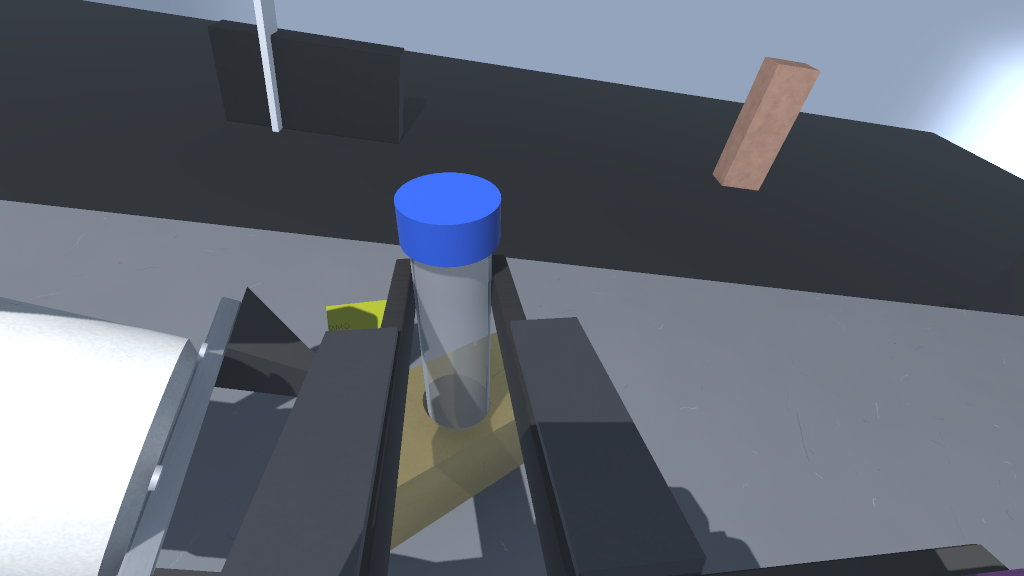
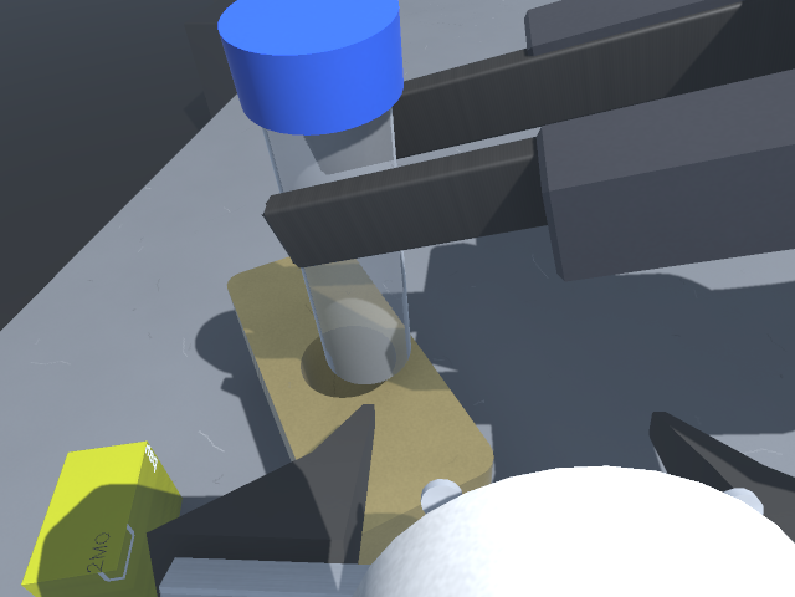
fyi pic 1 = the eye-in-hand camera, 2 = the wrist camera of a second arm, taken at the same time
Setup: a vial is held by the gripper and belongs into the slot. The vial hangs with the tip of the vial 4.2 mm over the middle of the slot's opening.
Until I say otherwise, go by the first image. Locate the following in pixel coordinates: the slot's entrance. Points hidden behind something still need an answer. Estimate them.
(456, 399)
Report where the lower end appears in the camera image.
(458, 405)
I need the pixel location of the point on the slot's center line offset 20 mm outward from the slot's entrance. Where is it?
(461, 366)
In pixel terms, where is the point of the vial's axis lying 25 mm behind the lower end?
(456, 362)
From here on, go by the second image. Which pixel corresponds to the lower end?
(368, 349)
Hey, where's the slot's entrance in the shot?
(348, 359)
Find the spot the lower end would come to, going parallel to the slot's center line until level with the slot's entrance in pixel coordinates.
(369, 360)
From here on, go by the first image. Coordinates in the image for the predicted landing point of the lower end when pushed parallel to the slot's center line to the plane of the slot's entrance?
(457, 412)
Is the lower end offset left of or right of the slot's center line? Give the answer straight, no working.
Right
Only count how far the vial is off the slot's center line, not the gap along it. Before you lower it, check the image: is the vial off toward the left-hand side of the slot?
No
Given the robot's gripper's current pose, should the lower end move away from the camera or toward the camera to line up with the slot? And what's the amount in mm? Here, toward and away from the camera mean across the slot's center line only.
Away, 6.1 mm
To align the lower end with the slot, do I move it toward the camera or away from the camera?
Away
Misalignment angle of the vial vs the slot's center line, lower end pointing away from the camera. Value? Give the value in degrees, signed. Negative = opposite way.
2
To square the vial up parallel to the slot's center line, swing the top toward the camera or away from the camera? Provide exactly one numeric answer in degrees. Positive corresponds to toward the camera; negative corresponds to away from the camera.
-2
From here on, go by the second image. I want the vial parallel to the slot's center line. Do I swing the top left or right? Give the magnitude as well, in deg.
Right, 1°
